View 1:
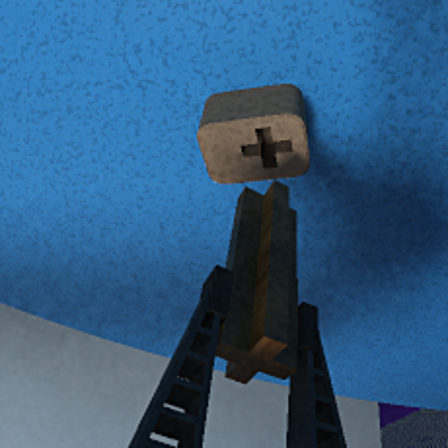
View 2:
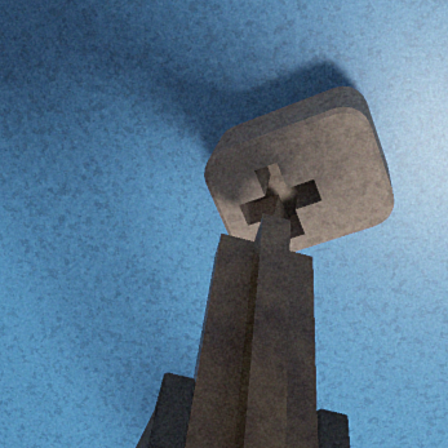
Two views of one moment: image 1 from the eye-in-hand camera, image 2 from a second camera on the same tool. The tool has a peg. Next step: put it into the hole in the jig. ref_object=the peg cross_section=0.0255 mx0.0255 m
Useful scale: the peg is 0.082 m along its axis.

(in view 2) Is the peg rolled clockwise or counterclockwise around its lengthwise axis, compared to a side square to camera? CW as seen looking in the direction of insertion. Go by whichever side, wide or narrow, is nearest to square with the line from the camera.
clockwise
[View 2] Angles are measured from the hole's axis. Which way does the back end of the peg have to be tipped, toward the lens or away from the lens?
Toward the lens
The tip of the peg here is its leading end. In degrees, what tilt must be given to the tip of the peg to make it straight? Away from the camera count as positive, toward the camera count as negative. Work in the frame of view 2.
+9°
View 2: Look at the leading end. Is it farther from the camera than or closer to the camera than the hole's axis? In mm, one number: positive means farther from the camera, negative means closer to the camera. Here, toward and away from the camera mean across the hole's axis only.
0.4
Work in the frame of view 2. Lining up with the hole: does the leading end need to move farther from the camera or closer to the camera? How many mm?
closer, 0.4 mm
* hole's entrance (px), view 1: (266, 148)
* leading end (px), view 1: (267, 204)
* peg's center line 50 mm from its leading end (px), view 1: (260, 286)
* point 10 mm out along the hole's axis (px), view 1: (266, 160)
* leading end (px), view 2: (263, 255)
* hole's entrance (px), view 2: (280, 202)
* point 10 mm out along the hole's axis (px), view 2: (277, 214)
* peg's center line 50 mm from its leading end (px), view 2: (253, 387)
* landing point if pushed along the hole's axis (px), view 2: (276, 203)
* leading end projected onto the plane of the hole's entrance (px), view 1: (269, 148)
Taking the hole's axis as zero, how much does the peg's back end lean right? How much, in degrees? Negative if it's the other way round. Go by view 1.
-1
